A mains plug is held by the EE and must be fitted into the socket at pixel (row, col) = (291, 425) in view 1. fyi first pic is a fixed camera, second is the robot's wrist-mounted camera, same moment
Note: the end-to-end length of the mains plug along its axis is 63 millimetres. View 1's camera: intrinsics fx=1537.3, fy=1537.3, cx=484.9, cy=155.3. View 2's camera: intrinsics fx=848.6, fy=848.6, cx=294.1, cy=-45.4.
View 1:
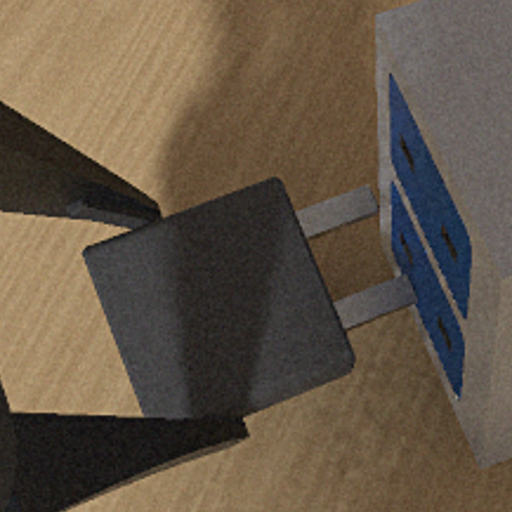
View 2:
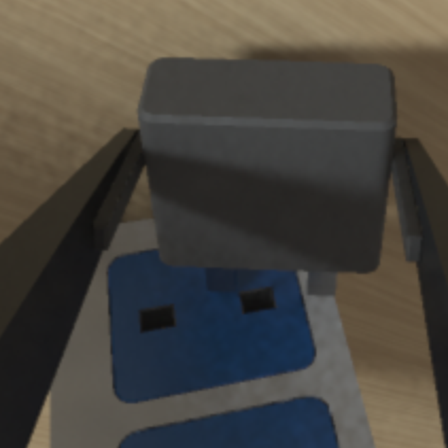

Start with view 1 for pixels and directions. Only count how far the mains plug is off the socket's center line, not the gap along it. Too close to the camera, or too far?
Too far.

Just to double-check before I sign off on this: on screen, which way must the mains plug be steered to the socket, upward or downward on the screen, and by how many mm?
Downward, 12 mm

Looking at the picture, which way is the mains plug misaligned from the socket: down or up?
Up

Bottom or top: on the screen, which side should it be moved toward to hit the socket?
bottom

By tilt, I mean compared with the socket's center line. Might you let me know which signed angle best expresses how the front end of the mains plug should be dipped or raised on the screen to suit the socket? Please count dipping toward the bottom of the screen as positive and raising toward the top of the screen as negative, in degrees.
+2°

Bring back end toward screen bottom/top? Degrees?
Toward screen top, 2°
